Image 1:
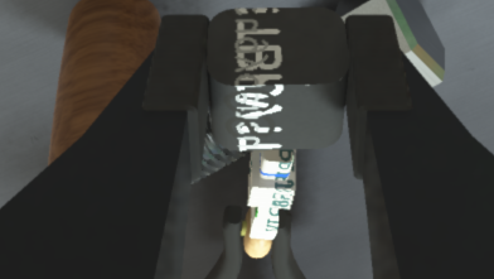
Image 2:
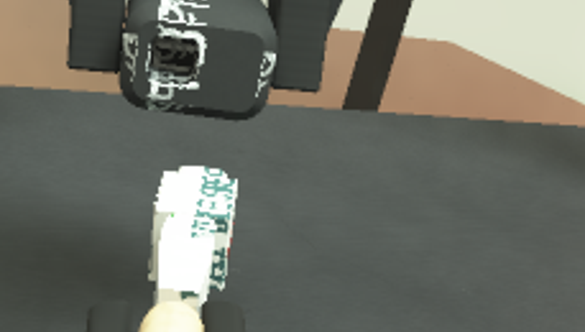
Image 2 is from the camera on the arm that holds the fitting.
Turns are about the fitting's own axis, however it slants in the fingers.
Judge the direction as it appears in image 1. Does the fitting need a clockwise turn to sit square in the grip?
yes
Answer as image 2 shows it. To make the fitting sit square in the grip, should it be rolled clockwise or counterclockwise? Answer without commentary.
counterclockwise
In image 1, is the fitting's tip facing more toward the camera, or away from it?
toward
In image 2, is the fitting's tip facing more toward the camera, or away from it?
away
